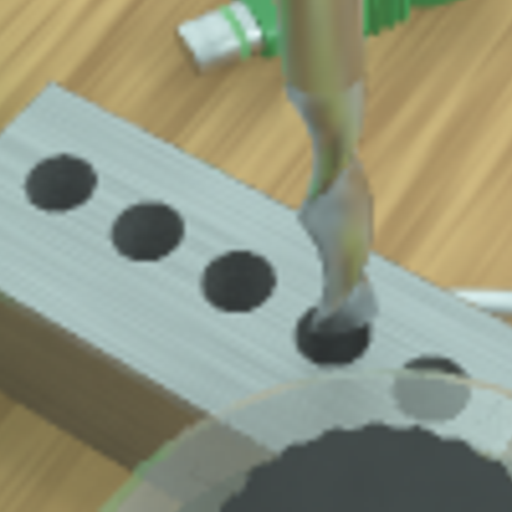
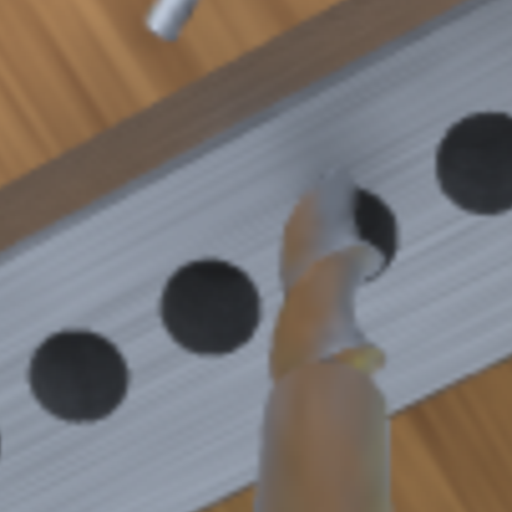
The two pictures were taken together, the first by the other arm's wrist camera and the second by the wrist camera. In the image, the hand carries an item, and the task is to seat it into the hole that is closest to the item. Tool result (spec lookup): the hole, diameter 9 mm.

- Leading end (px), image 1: (343, 318)
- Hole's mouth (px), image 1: (332, 334)
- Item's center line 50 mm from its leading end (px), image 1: (320, 27)
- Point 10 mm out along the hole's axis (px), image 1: (329, 284)
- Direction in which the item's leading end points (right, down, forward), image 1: [0.06, 0.67, 0.74]
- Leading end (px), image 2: (333, 214)
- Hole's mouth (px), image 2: (347, 237)
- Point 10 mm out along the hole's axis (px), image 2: (348, 276)
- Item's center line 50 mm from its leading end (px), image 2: (324, 453)
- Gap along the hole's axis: 0.2 mm
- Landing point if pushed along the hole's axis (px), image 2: (333, 213)
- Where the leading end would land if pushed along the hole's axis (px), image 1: (343, 319)

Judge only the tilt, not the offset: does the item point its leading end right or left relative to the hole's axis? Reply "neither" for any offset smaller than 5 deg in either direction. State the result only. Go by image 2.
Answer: neither

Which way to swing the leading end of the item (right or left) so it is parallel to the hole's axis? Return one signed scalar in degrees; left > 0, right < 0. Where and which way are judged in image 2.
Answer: 1

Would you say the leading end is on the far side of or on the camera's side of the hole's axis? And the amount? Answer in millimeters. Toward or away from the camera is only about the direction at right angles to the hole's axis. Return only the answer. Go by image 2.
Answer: Camera's side, 2.1 mm

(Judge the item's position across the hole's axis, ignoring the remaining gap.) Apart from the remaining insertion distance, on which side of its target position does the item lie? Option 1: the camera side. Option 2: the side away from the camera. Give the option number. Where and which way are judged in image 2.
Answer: 1
